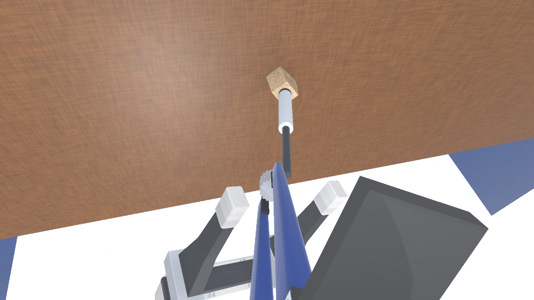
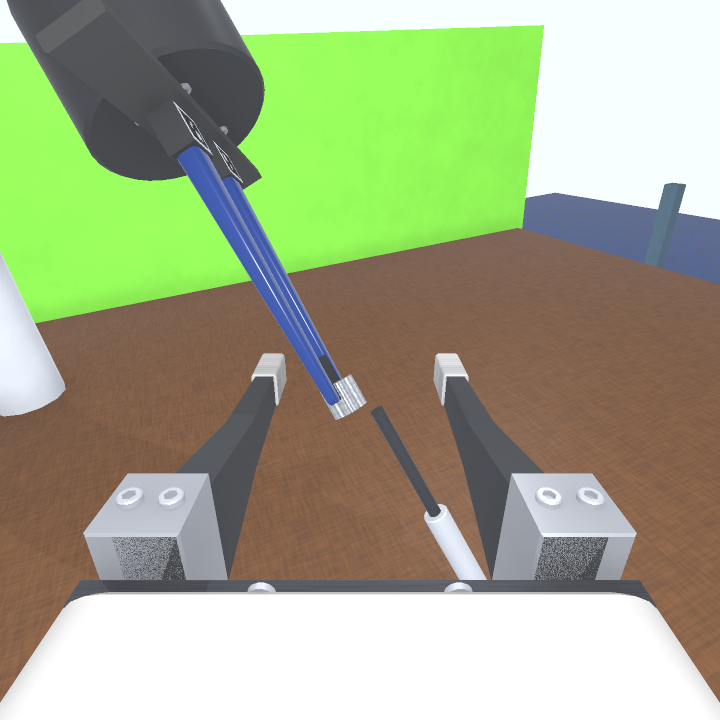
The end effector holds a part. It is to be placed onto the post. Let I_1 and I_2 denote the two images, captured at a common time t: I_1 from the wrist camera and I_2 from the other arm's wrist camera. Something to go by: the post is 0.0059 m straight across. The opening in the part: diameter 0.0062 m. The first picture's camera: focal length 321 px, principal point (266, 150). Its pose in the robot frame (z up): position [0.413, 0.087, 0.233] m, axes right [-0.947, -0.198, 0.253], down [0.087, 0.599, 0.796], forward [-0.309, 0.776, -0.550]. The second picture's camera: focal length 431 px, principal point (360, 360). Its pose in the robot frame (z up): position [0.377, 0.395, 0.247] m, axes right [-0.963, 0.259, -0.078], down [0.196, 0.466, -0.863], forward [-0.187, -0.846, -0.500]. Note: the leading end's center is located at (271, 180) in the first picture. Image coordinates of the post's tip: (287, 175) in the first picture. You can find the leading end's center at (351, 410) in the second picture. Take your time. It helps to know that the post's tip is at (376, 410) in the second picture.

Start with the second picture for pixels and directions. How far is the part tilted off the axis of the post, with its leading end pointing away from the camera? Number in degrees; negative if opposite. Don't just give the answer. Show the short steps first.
If it were straight, the part would be seen about 70° from end-on
It's seen about 84° from end-on
Its tail end leans 84 - 70 = 14° away from the camera, so its leading end points towards the camera
Final answer: -14
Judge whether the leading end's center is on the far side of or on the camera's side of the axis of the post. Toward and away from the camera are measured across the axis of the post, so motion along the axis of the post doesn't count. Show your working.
The second picture: leading end at (351, 410), post at (376, 410)
The first picture: leading end at (271, 180), post at (287, 175)
Let g be the gap along the axis, d the offset away from the second picture's camera, and s the offset to the right in the second picture
s ≈ -9.5 mm
In the second picture it looks 5.1 mm out along the axis: 0.93 g + 0.37 d + 0.01 s = 5.1
In the first picture it looks 3.1 mm out along the axis: 0.62 g - 0.76 d + 0.17 s = 3.1
Solving: g = 6.1 mm, d = -1.2 mm
Final answer: Camera's side
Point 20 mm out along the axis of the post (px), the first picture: (287, 196)
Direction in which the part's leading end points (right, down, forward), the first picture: [-0.01, -0.35, 0.94]
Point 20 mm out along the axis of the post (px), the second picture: (354, 370)
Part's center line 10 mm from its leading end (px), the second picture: (339, 390)
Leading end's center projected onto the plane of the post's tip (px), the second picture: (358, 422)
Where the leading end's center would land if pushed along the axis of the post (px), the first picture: (272, 174)
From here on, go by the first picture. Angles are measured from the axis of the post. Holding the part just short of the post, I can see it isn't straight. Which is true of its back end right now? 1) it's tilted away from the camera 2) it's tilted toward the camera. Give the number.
2
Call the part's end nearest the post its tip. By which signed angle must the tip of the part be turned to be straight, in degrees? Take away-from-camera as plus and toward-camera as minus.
-14°
